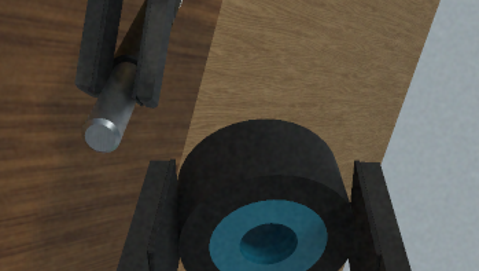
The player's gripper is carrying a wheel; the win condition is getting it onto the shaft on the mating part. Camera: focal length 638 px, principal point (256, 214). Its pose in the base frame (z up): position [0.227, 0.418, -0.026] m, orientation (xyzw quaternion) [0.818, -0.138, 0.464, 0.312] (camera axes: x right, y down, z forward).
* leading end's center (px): (257, 184)
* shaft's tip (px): (100, 137)
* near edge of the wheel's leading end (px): (282, 118)
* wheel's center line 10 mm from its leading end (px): (263, 217)
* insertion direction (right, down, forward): [0.01, -0.56, 0.83]
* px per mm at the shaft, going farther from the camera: 4.0
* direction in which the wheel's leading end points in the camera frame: [-0.11, -0.68, 0.73]
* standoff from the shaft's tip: 11.9 mm
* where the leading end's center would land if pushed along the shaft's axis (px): (258, 156)
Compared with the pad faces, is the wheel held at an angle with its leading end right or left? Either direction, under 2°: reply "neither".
left
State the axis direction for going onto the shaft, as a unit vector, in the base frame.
[0.85, -0.09, -0.51]
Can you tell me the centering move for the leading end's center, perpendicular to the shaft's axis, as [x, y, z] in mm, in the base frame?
[-17.9, 2.0, -30.2]
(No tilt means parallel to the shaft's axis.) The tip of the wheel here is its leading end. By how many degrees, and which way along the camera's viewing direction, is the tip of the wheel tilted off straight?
6° toward the camera
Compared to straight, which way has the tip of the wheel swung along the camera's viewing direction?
Toward the camera
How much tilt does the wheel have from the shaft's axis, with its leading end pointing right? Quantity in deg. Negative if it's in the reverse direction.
-9
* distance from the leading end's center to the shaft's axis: 35.1 mm
